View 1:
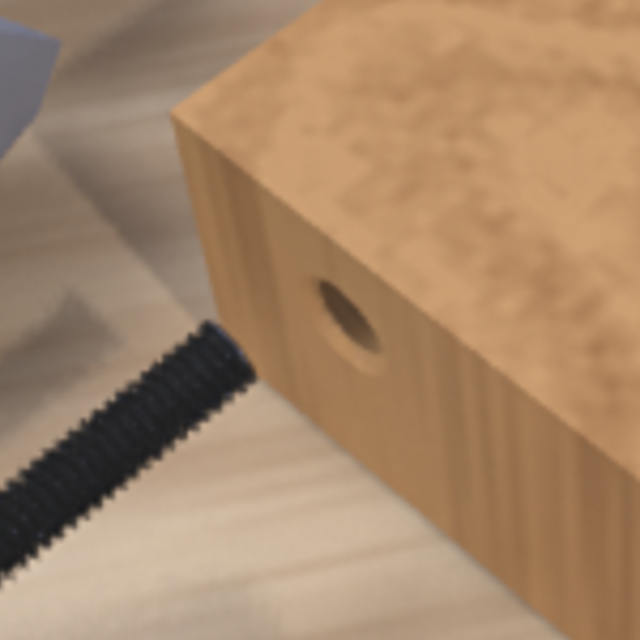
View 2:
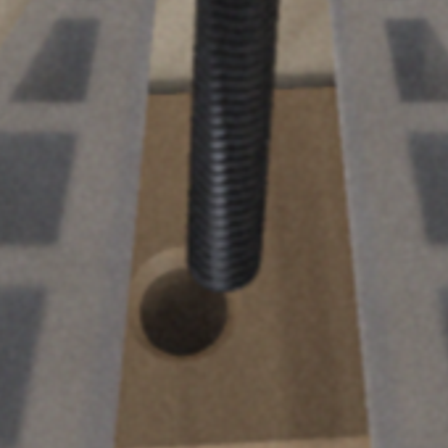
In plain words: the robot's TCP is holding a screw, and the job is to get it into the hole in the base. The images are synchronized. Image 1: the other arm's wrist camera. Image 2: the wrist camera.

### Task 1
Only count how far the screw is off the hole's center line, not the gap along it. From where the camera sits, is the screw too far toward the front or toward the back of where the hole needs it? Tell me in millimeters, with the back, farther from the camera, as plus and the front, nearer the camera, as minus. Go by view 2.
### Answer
-2.1 mm
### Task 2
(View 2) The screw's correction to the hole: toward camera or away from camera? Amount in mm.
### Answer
Away from camera, 2.1 mm.
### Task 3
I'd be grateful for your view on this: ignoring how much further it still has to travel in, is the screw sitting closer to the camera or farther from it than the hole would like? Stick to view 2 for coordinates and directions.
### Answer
closer
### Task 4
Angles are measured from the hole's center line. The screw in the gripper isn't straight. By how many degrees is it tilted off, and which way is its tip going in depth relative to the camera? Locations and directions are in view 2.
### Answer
4°, tip toward the camera
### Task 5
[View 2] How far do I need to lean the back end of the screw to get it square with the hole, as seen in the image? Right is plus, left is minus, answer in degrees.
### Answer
-3°
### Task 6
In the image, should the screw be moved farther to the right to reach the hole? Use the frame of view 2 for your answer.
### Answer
No
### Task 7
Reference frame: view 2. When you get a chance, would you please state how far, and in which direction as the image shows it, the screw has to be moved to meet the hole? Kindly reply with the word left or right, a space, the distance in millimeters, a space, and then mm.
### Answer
left 4.3 mm
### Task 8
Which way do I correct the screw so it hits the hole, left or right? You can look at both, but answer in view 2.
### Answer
left
